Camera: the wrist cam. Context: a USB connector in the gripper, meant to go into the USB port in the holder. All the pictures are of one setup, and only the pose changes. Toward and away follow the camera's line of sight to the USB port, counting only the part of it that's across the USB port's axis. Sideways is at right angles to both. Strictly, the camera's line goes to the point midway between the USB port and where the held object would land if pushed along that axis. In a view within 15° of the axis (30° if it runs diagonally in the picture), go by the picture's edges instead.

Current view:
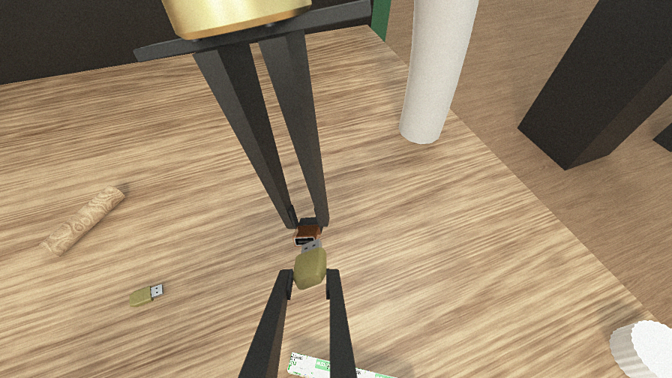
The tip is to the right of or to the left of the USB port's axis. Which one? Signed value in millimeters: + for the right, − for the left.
5.1
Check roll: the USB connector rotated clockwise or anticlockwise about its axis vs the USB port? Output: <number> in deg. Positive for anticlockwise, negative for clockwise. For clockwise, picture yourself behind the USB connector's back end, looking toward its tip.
14.5
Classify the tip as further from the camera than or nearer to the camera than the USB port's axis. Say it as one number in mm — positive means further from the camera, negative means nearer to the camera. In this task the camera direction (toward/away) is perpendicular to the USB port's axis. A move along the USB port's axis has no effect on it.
-6.1
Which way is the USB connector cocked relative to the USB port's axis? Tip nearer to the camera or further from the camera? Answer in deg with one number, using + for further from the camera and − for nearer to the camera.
4.4
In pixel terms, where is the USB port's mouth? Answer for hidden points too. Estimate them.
[304, 241]

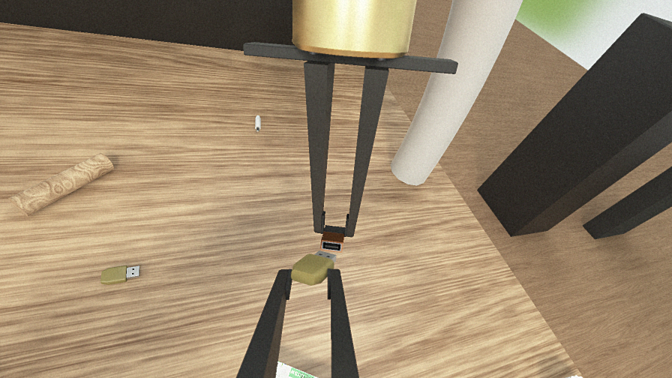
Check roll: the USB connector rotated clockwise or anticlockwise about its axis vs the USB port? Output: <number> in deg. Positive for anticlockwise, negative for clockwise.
0.7
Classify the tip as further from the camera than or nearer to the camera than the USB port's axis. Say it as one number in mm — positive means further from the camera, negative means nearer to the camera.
-7.3
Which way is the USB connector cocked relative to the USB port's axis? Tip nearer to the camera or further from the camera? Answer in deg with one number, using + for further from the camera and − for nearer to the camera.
8.4
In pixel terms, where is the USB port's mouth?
[331, 246]

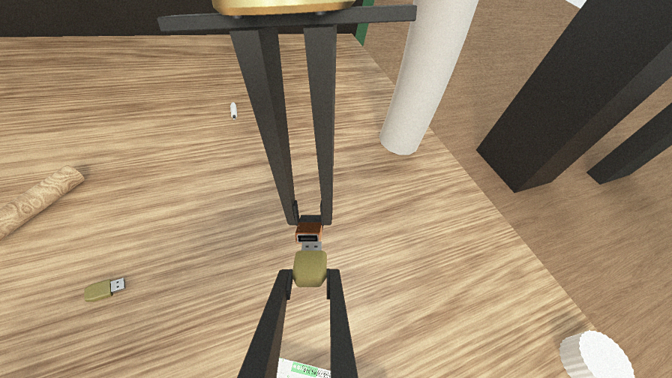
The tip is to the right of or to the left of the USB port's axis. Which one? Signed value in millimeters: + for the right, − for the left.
3.5
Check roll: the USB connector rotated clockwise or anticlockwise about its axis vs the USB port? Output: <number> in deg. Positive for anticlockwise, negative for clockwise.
-2.3
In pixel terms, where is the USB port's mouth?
[307, 238]

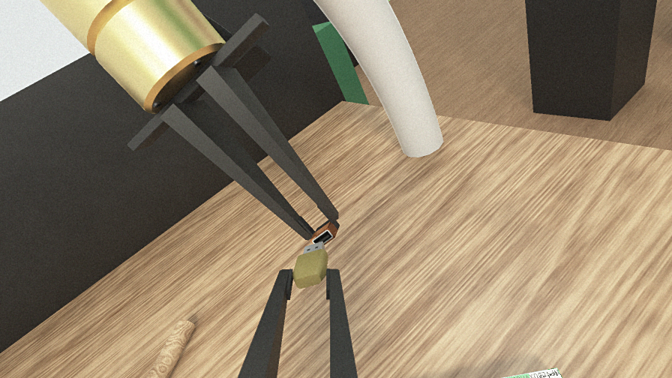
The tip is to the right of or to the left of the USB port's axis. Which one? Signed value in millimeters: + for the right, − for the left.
-2.0
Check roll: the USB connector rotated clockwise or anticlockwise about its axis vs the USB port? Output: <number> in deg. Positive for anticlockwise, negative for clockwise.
-19.3
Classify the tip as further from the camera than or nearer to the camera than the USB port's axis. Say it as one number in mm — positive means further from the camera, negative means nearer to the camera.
1.6
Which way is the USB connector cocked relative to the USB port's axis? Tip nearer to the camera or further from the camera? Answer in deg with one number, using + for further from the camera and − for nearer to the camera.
-4.8
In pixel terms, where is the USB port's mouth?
[322, 238]

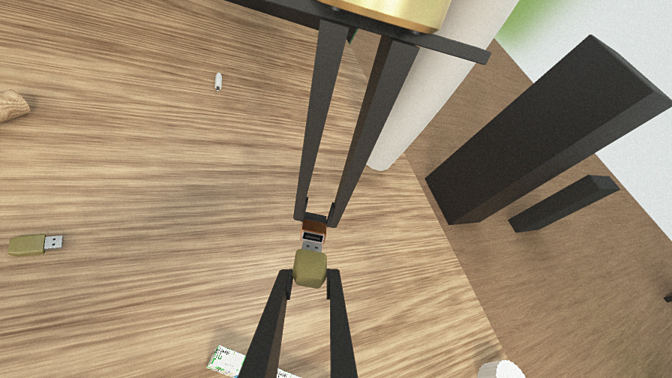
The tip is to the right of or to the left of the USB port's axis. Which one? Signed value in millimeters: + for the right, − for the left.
-0.2
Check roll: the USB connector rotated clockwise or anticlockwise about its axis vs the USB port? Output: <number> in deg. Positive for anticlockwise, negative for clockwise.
0.6
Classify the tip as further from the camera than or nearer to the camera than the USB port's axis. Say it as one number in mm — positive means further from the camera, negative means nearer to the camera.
2.1
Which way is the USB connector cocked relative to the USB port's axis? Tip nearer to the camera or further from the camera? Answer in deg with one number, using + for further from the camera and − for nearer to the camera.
0.0
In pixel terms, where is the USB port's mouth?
[312, 237]
